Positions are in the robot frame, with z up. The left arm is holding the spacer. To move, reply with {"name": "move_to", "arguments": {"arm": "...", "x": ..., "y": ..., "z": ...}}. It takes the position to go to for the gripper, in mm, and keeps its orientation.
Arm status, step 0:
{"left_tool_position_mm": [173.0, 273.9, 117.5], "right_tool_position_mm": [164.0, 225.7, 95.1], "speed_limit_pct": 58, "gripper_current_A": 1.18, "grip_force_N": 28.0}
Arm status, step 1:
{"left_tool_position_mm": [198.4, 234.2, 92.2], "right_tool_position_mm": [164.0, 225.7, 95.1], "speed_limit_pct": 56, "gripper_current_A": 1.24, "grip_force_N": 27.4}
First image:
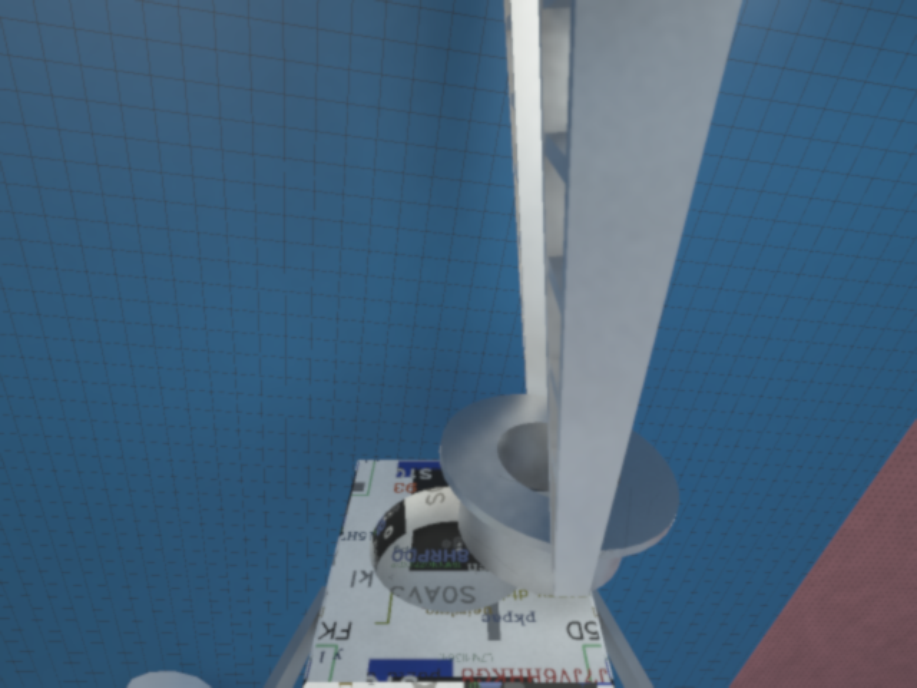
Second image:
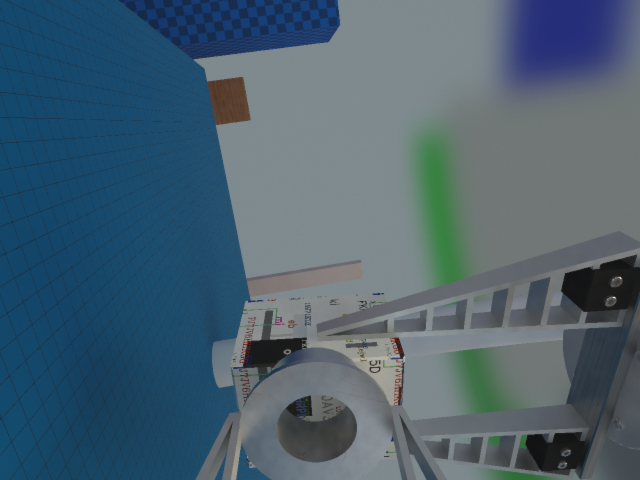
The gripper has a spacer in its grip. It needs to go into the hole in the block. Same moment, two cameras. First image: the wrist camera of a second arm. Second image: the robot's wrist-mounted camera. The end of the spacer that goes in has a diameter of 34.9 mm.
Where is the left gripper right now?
[198.4, 234.2, 92.2]
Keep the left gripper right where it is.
{"name": "move_to", "arguments": {"arm": "left", "x": 198.4, "y": 234.2, "z": 92.2}}
